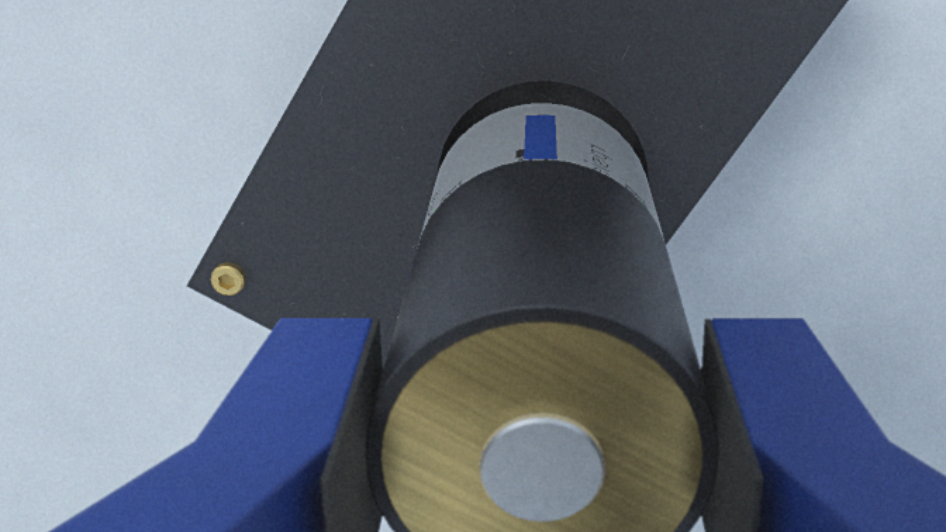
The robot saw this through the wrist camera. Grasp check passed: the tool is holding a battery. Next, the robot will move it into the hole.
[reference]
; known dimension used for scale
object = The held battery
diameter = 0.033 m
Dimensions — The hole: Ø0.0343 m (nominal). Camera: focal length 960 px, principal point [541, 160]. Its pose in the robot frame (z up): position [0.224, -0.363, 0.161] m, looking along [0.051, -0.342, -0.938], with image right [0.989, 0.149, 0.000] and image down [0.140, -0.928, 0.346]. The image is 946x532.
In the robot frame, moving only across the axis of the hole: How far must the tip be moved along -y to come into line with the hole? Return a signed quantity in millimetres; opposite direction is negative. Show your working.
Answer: Move right ≈ 0.2 mm, along [0.99, 0.15, 0.00]
Move farther from the camera ≈ 0.3 mm, along [0.15, -0.99, 0.00]
y: 0.2 × 0.15 + 0.3 × -0.99 = -0.3 mm
Final answer: 0.3

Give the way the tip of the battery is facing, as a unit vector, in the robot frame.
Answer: [0.00, 0.00, -1.00]

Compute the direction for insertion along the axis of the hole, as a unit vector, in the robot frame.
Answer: [0.00, 0.00, -1.00]

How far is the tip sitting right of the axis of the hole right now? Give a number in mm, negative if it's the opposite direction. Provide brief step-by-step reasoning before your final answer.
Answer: Tip at [541, 205], hole at [542, 182]
Gap along the axis ≈ 10.4 mm
Pushed straight in, it lands at [541, 181]
Its miss has a component of 1.3 px left
Scale that way ≈ 6.15 px/mm
Offset = 1.3 / 6.15 = 0.2 mm
Final answer: -0.2

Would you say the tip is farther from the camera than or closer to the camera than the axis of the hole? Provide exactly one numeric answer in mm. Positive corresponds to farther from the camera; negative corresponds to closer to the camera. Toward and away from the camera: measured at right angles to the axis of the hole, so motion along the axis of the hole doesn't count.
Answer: -0.3
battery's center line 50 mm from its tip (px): [541, 395]
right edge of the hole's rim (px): [648, 182]
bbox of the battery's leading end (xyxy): [434, 102, 649, 301]
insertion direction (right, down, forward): [0.00, -0.35, 0.94]
